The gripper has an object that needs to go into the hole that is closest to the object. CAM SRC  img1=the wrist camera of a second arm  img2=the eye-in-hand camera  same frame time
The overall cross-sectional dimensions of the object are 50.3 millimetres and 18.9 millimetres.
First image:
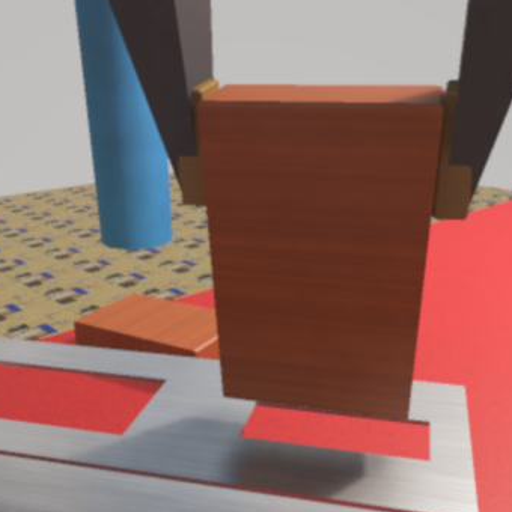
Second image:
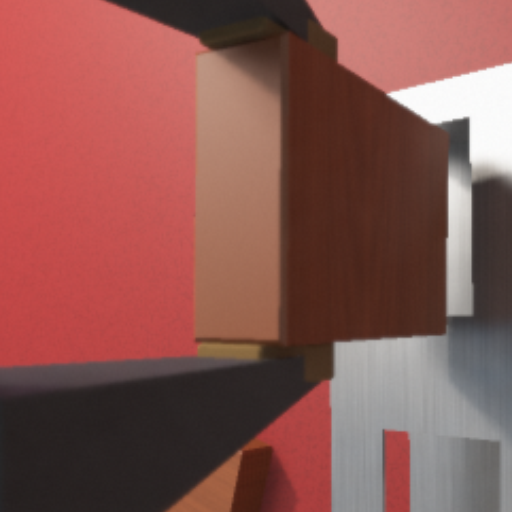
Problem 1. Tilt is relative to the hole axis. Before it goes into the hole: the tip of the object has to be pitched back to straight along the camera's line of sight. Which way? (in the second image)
Toward the lens

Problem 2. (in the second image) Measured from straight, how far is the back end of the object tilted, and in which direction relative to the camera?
8°, toward the camera

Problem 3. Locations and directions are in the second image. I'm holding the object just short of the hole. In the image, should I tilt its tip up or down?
Up

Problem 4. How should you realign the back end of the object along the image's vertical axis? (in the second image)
Tilt it down

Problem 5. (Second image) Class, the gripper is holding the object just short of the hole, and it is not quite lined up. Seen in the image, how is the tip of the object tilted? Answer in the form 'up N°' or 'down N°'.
down 2°

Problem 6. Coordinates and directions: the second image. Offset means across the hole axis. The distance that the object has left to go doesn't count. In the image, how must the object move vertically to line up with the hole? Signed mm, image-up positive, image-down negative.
+5 mm

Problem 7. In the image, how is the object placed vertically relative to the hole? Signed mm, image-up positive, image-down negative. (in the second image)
-5 mm
